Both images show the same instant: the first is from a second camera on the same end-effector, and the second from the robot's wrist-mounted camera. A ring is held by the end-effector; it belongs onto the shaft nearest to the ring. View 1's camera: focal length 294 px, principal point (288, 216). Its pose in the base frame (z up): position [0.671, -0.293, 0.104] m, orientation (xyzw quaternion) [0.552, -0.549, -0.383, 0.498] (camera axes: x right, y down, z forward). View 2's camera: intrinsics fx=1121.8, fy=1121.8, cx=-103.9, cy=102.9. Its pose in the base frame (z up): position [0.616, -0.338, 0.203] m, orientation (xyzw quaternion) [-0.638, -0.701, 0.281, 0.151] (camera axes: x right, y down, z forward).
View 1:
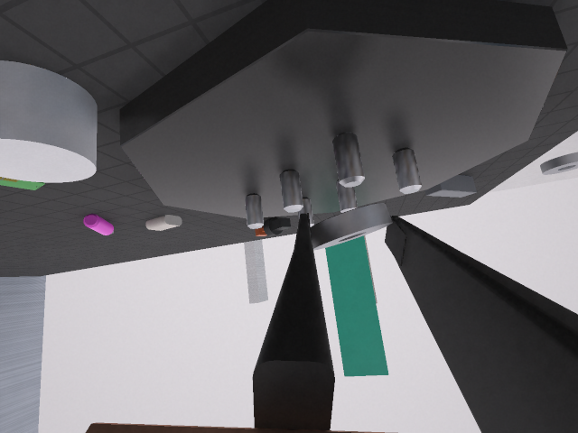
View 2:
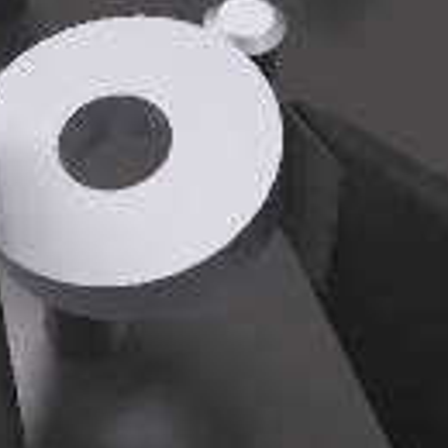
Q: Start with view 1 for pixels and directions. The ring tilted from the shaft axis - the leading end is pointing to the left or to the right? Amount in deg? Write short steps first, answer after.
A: Leading end at (345, 218)
10 mm back along its center line: (352, 238)
If it were straight, that would be at (348, 239)
The difference has a component of 3.9 px to the right
At about 2.17 px/mm, that's 3.9 / 2.17 = 1.8 mm
Its back end leans asin(1.8 / 10) = 10° that way, so its leading end points to the left
=> Left, 10°
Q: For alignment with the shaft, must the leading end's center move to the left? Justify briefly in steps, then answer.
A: Leading end at (345, 218), shaft at (352, 184)
Gap along the axis ≈ 16.0 mm
Pushed straight on, it lands at (339, 186)
Its miss has a component of 13.2 px to the left
Scale that way ≈ 2.1 px/mm
Offset = 13.2 / 2.1 = 6.3 mm
=> No
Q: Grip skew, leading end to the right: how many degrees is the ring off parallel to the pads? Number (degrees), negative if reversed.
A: -19
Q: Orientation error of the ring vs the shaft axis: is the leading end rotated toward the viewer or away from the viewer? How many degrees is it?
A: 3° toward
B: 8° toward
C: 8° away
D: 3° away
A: A
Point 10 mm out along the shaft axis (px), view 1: (356, 204)
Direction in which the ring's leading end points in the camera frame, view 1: [-0.31, -0.93, 0.20]
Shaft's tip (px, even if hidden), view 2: (81, 251)
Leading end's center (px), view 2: (127, 181)
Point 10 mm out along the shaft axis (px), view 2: (79, 215)
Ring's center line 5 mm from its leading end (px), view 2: (120, 160)
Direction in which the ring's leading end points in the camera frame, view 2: [0.33, 0.57, 0.76]
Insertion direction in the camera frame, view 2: [0.15, 0.59, 0.80]
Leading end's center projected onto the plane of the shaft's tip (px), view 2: (125, 242)
